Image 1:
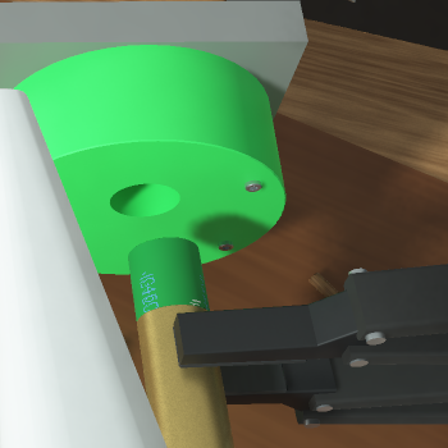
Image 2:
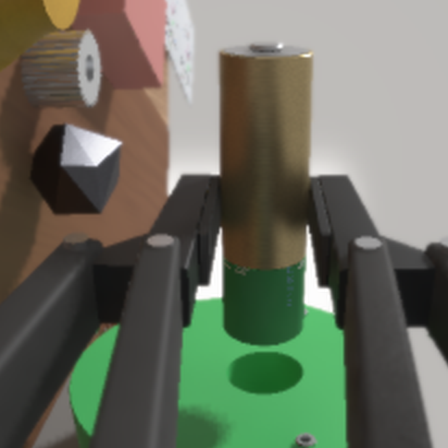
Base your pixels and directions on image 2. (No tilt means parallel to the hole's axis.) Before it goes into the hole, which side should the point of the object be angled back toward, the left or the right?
It should be angled back toward the right.
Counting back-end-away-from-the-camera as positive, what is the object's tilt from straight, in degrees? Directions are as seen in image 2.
-3 degrees
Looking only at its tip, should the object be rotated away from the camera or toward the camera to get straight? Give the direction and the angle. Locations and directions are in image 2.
Toward the camera, 3°
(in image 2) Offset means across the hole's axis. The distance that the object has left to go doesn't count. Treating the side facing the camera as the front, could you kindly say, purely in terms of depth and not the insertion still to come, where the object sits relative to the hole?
In front of it
